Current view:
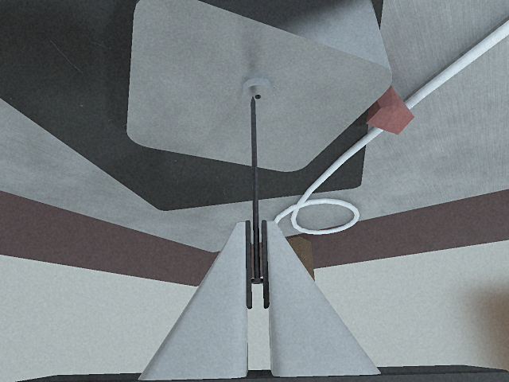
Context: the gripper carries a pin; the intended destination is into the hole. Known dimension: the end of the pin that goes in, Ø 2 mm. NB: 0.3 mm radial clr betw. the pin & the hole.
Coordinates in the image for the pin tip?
(252, 96)
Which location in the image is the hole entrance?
(257, 96)
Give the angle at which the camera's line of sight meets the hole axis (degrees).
48
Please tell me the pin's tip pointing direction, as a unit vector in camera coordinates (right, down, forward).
[-0.02, -0.90, 0.43]
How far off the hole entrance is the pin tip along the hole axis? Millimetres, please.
0.2 mm
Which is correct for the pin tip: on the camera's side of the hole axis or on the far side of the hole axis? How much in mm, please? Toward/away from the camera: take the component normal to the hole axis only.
0.5 mm to the camera's side
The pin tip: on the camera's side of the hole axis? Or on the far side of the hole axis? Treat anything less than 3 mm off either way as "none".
none
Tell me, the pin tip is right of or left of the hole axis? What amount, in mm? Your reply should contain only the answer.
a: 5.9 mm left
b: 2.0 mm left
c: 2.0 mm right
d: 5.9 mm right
b
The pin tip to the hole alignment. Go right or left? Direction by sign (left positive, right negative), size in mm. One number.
-2.0
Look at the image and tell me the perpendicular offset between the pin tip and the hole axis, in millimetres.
2.1
